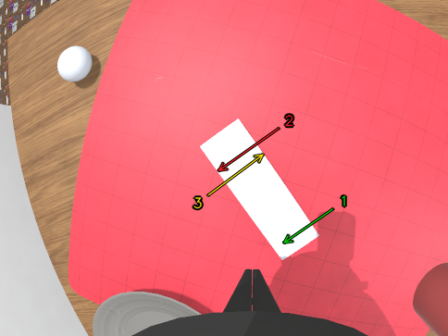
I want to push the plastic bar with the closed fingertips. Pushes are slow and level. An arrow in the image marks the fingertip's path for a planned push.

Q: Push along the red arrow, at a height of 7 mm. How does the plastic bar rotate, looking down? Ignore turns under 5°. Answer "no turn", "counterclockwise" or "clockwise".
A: counterclockwise

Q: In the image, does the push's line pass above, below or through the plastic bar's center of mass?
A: Above it

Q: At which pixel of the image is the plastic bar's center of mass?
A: [261, 190]
